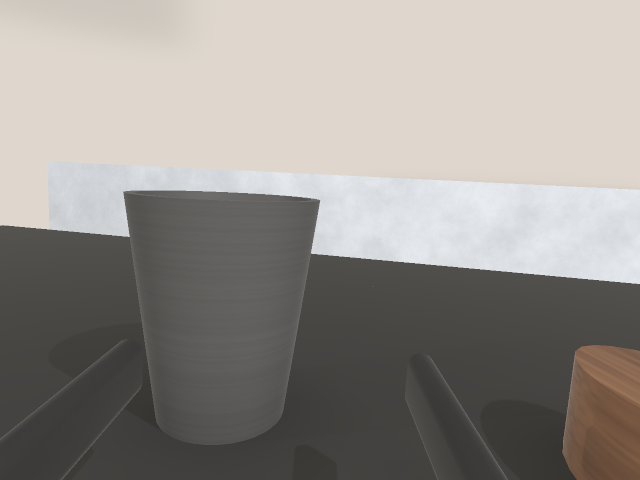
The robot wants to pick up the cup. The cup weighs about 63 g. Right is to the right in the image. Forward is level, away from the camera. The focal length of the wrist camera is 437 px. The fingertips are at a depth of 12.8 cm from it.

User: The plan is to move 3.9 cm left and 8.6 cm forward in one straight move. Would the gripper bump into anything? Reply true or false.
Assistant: true
